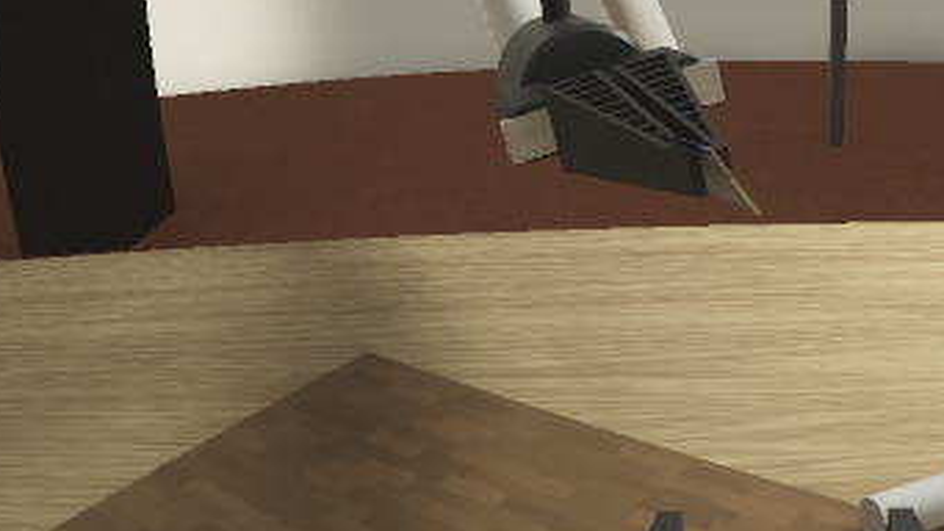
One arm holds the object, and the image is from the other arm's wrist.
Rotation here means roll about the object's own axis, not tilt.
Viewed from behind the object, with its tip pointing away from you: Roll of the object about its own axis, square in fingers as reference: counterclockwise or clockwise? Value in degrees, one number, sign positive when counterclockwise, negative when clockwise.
-24
